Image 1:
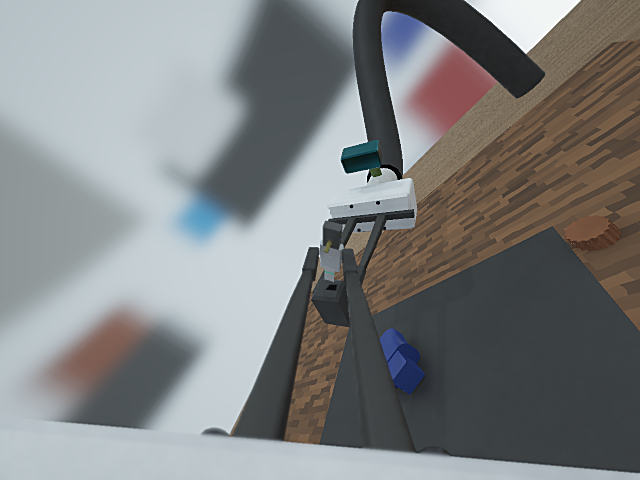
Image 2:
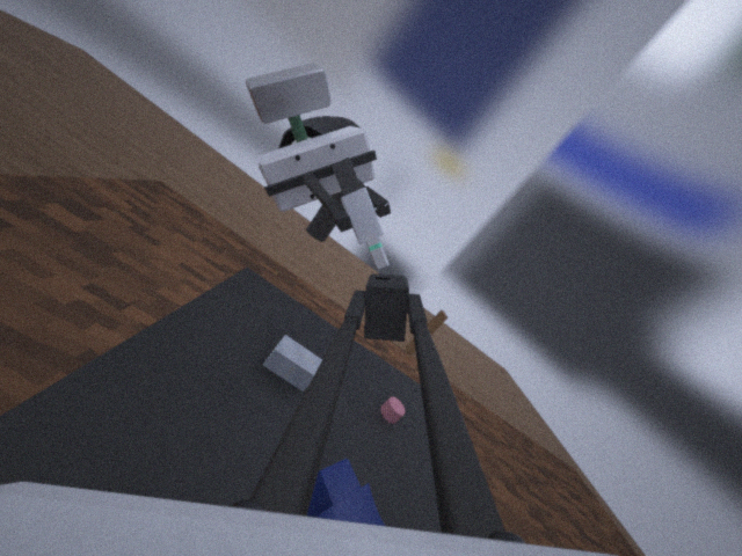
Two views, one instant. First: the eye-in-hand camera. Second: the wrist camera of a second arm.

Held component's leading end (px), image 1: [330, 277]
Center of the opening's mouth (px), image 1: [331, 287]
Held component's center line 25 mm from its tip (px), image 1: [330, 261]
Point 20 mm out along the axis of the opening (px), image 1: [323, 269]
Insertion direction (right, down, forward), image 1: [0.36, 0.78, 0.51]
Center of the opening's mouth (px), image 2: [382, 278]
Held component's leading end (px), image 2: [383, 267]
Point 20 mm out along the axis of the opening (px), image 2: [384, 245]
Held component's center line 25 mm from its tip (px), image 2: [367, 227]
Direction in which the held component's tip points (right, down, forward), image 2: [0.37, 0.93, 0.06]
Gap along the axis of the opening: 0.76 cm
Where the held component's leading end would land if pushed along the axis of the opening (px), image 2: [382, 279]
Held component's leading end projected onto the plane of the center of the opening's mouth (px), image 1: [333, 284]
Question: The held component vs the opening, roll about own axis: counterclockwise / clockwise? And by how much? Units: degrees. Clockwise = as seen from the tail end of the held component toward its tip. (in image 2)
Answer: Hard to tell from this view: probably between 19° clockwise and 10° counterclockwise. A closer look or another angle would help.
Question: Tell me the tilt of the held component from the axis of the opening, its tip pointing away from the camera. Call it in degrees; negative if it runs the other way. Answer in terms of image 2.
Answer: -11
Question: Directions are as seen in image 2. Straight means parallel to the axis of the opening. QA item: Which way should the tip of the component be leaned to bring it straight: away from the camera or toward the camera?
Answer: The tip should be leaned 11° away from the camera.
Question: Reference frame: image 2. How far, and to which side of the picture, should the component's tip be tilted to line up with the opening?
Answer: 25° to the left
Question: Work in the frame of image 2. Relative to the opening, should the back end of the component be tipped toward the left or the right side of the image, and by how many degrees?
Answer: Toward the right side, 25 degrees
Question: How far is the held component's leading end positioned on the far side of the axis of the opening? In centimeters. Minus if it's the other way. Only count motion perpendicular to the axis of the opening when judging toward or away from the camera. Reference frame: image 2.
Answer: -0.31
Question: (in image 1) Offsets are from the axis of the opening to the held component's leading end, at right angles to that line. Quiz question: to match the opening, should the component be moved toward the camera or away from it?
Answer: Toward it
